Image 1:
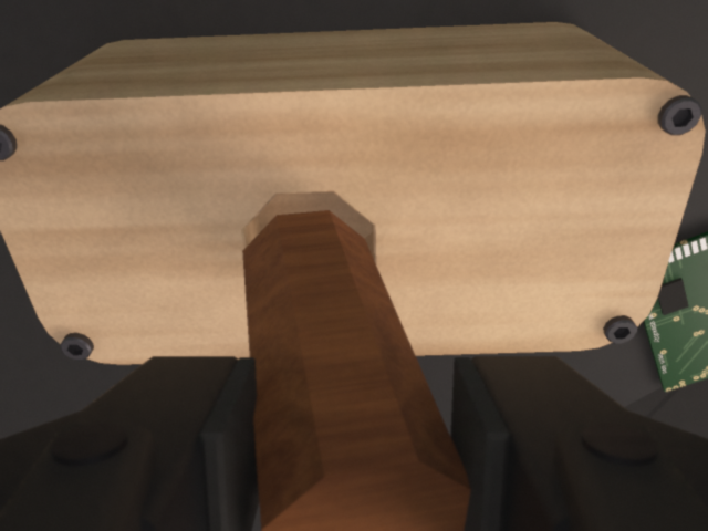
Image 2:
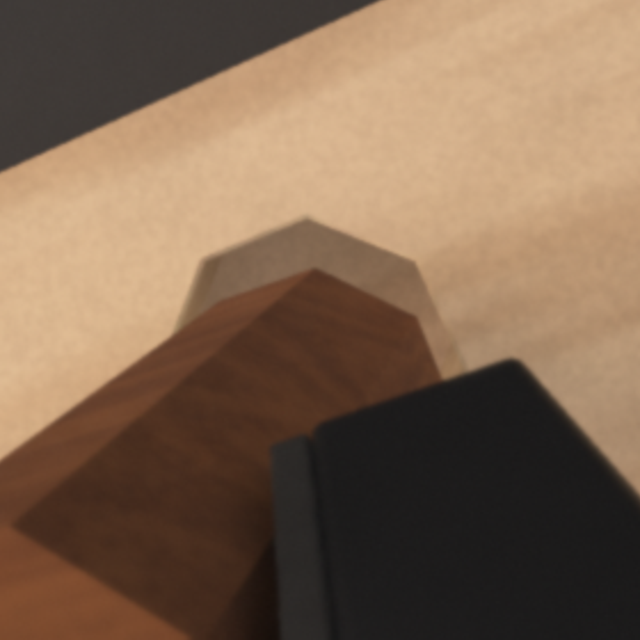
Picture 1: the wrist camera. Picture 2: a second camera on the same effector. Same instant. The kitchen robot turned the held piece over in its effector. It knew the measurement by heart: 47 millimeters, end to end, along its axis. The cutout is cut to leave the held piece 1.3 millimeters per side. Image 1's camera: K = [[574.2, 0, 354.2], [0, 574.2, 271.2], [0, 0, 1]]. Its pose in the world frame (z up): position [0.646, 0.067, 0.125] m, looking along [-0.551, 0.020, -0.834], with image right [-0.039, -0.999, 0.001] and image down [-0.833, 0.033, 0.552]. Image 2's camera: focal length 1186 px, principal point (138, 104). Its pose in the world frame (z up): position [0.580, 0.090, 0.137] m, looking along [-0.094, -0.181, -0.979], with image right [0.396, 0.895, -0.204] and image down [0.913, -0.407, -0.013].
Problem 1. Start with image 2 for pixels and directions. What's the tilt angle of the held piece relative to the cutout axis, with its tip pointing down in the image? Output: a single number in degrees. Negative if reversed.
-5

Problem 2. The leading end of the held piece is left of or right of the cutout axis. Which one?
Right

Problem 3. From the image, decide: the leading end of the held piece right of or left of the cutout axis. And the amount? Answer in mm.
0.8 mm right

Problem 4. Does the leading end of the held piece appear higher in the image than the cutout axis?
No

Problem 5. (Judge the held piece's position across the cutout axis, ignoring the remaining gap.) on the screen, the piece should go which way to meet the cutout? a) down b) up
b

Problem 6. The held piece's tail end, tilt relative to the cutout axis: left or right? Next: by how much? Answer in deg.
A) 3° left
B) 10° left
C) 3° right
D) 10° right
B

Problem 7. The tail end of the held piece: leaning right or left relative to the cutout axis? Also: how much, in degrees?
10° left
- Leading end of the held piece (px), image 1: (305, 266)
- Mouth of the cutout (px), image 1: (310, 251)
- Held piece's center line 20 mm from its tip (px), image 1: (325, 347)
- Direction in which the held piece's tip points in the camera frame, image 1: [-0.20, -0.53, 0.82]
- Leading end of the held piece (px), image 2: (315, 406)
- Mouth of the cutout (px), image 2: (310, 366)
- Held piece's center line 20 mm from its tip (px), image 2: (234, 512)
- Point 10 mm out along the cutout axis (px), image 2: (301, 395)
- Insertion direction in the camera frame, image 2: [0.20, 0.01, 0.98]
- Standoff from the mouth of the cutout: 7.0 mm
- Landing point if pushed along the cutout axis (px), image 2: (320, 385)
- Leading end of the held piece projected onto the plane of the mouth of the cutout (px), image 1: (308, 243)
